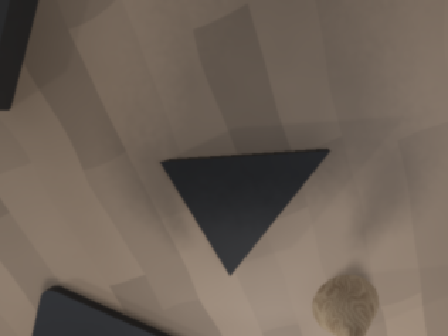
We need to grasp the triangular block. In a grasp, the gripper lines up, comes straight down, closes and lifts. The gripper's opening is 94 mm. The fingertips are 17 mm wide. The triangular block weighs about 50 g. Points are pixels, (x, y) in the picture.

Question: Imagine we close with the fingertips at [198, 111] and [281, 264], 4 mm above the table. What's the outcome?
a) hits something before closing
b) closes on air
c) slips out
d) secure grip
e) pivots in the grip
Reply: d
